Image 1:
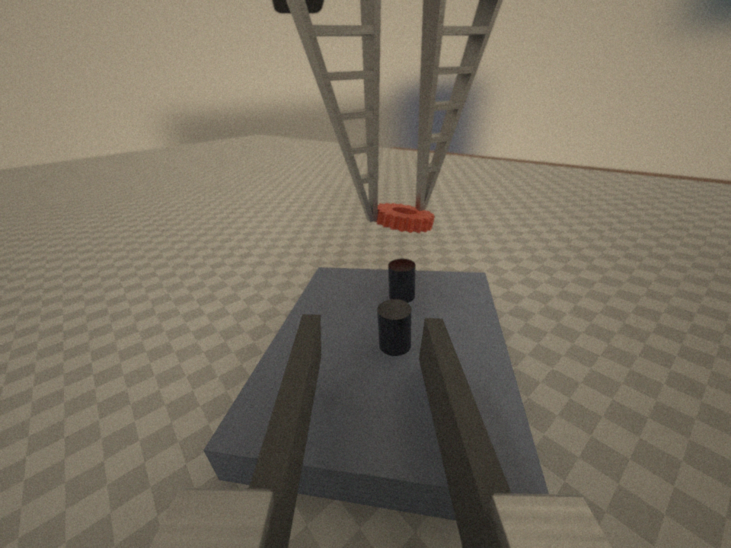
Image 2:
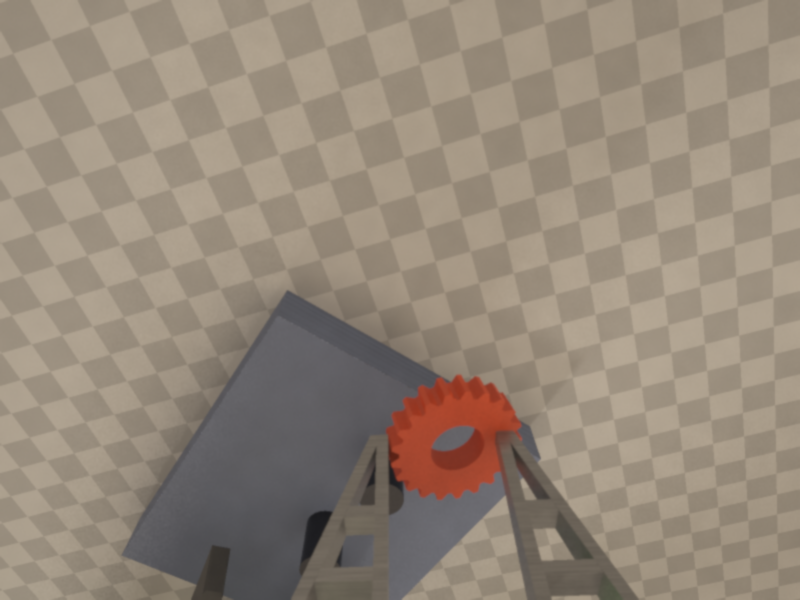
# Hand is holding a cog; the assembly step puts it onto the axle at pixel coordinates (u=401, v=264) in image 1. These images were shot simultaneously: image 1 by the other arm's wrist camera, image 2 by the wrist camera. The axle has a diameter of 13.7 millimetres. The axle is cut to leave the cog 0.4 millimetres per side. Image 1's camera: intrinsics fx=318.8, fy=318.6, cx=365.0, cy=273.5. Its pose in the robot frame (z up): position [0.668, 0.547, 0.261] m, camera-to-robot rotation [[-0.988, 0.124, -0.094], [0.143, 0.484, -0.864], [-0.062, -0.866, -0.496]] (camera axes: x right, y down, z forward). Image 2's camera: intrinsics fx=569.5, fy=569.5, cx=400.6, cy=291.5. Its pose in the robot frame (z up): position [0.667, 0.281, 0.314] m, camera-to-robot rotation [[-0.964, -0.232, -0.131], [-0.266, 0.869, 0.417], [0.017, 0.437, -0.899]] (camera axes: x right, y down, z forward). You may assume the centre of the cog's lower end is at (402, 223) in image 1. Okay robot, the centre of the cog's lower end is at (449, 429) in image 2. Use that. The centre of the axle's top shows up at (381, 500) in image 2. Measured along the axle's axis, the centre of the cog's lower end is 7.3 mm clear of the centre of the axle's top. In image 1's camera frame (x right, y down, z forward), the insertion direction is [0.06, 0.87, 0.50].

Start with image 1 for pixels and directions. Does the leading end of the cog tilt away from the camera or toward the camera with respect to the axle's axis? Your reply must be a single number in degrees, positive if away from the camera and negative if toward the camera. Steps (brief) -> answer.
If it were straight, the cog would be seen about 69° from end-on
It's seen about 75° from end-on
Its rear end leans 75 - 69 = 6° away from the camera, so its leading end points toward the camera
Final answer: -6
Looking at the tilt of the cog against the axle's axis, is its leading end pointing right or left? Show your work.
Leading end at (402, 223)
10 mm back along its center line: (405, 206)
If it were straight, that would be at (402, 206)
The difference has a component of 3.2 px right
At about 1.75 px/mm, that's 3.2 / 1.75 = 1.8 mm
Its rear end leans asin(1.8 / 10) = 10° that way, so its leading end points left
Final answer: left
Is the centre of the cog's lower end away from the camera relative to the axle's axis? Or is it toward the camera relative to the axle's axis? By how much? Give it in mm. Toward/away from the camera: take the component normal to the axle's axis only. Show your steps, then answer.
Image 1: leading end at (402, 223), axle at (401, 264)
Image 2: leading end at (449, 429), axle at (381, 500)
Let g be the gap along the axis, d the offset away from image 1's camera, and s the offset to the right in image 1
s ≈ 0.4 mm
In image 1 it looks 24.4 mm out along the axis: 0.88 g + 0.47 d = 24.4
In image 2 it looks -18.0 mm out along the axis: 0.72 g - 0.62 d + 0.32 s = -18.0
Solving: g = 7.5 mm, d = 37.9 mm
Final answer: 37.9 mm away
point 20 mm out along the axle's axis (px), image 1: (401, 227)
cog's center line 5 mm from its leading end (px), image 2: (454, 441)
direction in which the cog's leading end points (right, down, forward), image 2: [-0.22, -0.43, 0.88]
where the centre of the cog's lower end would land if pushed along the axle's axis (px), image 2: (446, 412)
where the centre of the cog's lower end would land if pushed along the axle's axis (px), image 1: (402, 234)
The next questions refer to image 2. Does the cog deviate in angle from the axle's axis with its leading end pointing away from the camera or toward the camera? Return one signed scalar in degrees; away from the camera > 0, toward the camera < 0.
-1
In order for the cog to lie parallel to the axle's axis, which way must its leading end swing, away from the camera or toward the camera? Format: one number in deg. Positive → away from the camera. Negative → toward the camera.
1
